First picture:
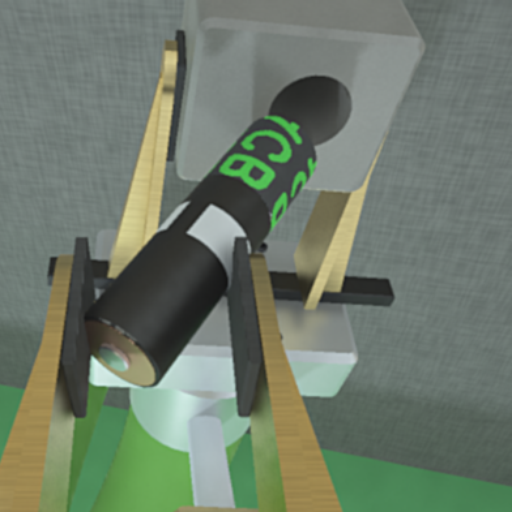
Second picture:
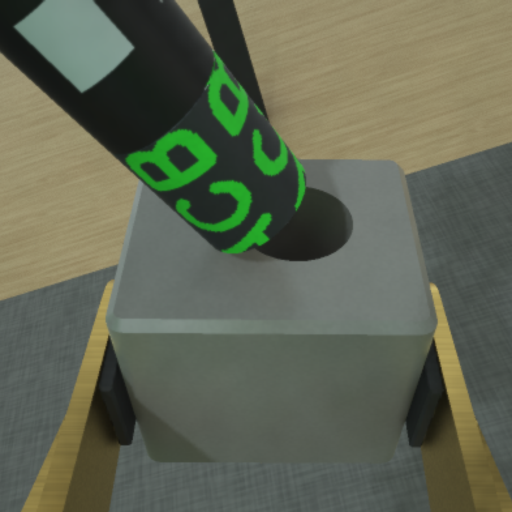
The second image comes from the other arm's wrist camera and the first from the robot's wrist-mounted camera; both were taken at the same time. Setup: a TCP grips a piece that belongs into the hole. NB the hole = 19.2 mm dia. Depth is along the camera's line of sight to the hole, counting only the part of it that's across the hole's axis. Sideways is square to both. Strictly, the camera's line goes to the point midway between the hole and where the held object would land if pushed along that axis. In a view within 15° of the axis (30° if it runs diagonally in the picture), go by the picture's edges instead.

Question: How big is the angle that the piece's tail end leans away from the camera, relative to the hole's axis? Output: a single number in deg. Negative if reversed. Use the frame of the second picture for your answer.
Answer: -7
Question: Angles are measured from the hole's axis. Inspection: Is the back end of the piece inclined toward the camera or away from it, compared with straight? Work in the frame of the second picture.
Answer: The back end is inclined 7° toward the camera.
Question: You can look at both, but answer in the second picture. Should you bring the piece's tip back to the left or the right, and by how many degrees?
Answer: The left, 32°
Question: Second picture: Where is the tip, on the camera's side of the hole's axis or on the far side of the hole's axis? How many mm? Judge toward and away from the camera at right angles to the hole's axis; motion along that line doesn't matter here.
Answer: 5.4 mm to the camera's side
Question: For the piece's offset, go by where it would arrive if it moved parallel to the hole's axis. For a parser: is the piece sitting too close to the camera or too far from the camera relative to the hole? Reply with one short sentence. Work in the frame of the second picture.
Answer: It is too close to the camera.
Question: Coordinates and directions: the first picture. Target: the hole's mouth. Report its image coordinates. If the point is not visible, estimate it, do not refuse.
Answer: (309, 113)
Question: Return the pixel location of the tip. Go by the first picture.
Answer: (280, 151)
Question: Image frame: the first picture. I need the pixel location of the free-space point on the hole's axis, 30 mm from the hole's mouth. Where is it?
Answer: (332, 199)
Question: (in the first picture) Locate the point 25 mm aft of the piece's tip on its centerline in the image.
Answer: (226, 217)
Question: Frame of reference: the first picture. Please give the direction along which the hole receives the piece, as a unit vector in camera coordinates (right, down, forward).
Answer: [0.00, -0.78, 0.62]
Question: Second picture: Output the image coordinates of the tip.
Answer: (255, 204)
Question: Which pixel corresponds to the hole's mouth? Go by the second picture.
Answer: (296, 221)
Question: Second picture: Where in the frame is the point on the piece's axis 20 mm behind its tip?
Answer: (169, 111)
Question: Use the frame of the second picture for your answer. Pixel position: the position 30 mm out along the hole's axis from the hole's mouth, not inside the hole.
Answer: (304, 44)
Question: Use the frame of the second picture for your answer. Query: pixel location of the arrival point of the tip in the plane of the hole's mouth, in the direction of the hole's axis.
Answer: (256, 242)
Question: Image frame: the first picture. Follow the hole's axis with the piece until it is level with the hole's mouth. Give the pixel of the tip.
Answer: (275, 130)
